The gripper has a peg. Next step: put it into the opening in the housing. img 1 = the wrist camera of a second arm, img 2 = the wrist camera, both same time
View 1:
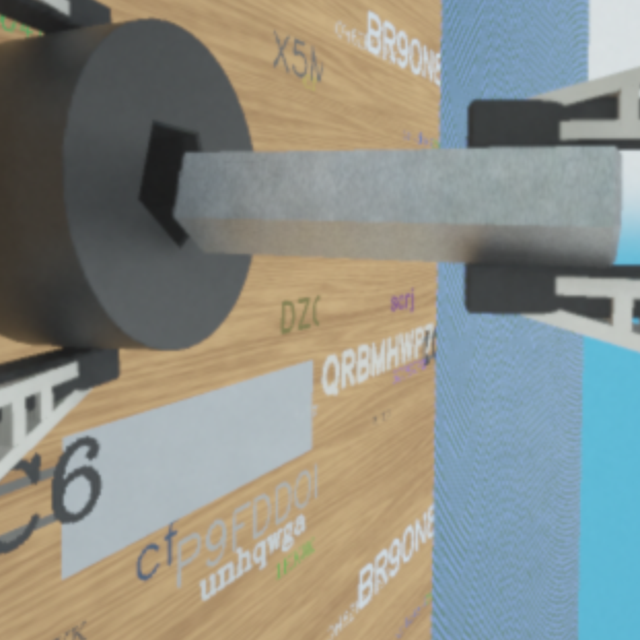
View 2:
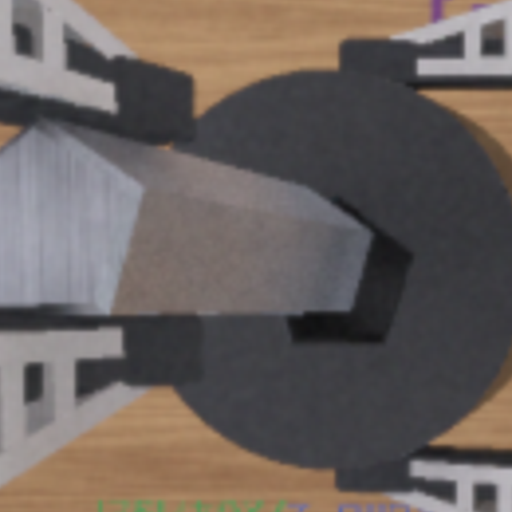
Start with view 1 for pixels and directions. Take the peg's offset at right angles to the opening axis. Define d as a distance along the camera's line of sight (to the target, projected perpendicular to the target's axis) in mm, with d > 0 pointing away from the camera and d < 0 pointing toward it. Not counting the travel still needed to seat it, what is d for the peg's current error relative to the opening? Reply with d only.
2

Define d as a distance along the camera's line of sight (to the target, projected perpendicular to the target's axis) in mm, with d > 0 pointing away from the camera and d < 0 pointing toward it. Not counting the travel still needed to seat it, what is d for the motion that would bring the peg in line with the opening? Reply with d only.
-2

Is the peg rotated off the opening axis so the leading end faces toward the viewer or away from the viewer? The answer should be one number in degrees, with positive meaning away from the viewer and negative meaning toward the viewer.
-1
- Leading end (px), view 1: [198, 198]
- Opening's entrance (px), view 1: [178, 181]
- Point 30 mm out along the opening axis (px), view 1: [358, 170]
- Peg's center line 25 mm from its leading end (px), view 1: [345, 200]
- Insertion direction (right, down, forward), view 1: [-0.94, 0.03, 0.34]
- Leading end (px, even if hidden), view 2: [312, 256]
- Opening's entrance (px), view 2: [336, 277]
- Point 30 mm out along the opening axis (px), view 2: [248, 287]
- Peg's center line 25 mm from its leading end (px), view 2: [233, 247]
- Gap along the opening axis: 2 mm
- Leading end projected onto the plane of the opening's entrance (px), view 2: [317, 256]
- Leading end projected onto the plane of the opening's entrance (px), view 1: [188, 199]

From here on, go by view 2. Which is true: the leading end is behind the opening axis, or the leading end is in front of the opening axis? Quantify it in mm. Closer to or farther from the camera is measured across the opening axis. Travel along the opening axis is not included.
2 mm behind

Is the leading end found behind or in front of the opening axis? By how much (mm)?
2 mm behind
